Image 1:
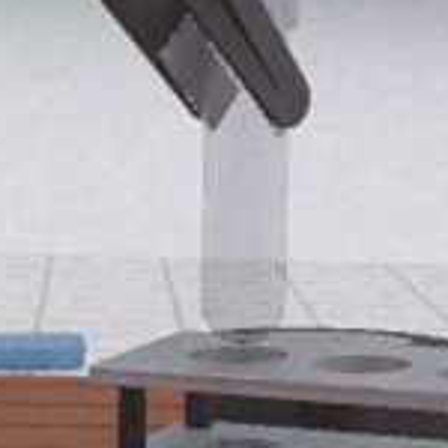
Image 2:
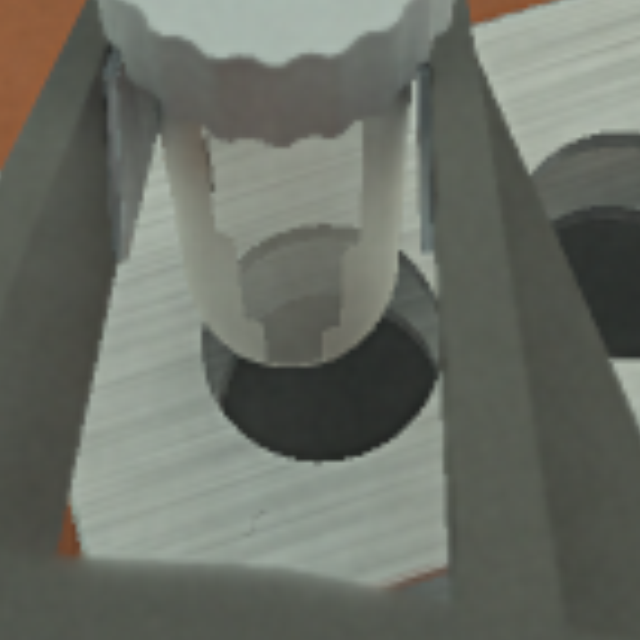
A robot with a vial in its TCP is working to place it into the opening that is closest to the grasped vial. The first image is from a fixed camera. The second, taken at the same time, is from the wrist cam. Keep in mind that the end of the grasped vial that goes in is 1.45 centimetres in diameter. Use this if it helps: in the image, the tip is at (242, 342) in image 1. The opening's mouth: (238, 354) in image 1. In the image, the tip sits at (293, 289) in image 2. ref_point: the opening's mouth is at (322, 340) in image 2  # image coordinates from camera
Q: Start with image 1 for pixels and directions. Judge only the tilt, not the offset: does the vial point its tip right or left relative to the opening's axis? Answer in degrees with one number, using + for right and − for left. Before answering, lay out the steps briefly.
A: Tip at (242, 342)
30 mm back along its center line: (245, 168)
If it were straight, that would be at (242, 167)
The difference has a component of 2.4 px right
At about 5.85 px/mm, that's 2.4 / 5.85 = 0.4 mm
Its back end leans asin(0.4 / 30) = 1° that way, so its tip points left
Answer: -1

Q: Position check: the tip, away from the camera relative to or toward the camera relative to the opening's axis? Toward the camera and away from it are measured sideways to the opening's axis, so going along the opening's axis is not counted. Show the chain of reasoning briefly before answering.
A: Image 1: tip at (242, 342), opening at (238, 354)
Image 2: tip at (293, 289), opening at (322, 340)
Let g be the gap along the axis, d the offset away from image 1's camera, and s the offset to the right in image 1
s ≈ 0.7 mm
In image 1 it looks 2.1 mm out along the axis: 0.98 g + 0.17 d = 2.1
In image 2 it looks 3.8 mm out along the axis: 0.29 g + 0.8 d + 0.53 s = 3.8
Solving: g = 1.5 mm, d = 3.7 mm
Answer: Away

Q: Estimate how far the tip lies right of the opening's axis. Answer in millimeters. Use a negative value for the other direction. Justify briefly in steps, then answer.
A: Tip at (242, 342), opening at (238, 354)
Gap along the axis ≈ 1.4 mm
Pushed straight in, it lands at (242, 350)
Its miss has a component of 4.1 px right
Scale that way ≈ 5.86 px/mm
Offset = 4.1 / 5.86 = 0.7 mm
Answer: +0.7

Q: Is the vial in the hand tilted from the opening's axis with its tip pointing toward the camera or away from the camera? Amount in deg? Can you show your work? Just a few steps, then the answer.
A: If it were straight, the vial would be seen about 80° from end-on
It's seen about 78° from end-on
Its back end leans 80 - 78 = 2° toward the camera, so its tip points away from the camera
Answer: 2° away
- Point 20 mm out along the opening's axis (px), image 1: (238, 237)
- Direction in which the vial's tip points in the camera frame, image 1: [-0.02, 1.00, 0.04]
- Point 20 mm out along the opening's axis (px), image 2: (309, 248)
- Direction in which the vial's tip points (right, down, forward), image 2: [-0.02, 0.45, 0.89]
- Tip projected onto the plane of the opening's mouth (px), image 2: (294, 295)

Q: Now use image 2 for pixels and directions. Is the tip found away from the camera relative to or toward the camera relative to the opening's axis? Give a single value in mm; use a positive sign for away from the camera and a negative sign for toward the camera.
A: +3.6
